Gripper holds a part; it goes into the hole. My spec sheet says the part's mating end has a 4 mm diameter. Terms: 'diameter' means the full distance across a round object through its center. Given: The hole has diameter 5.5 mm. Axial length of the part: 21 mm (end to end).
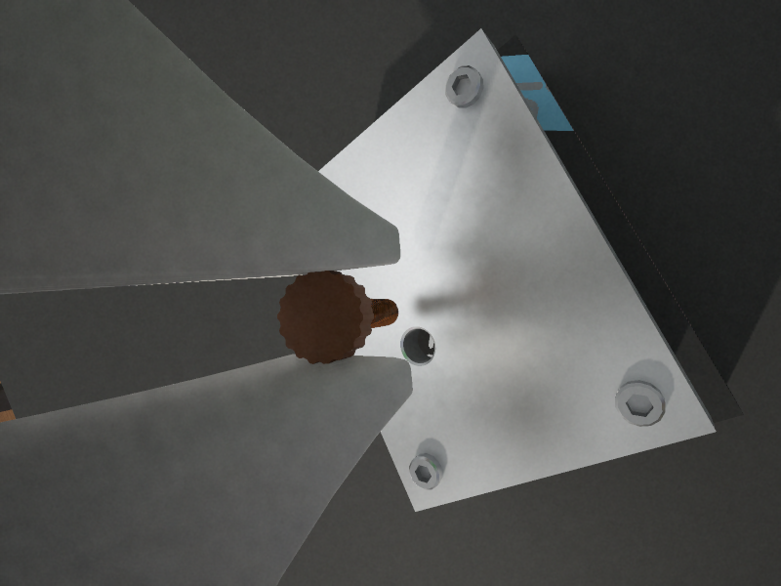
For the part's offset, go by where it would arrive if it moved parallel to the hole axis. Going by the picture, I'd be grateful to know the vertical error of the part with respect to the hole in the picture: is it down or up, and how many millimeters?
Up, 6.1 mm
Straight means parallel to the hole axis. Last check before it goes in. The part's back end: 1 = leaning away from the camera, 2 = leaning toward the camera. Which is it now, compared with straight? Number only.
2
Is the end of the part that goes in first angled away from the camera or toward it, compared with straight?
away
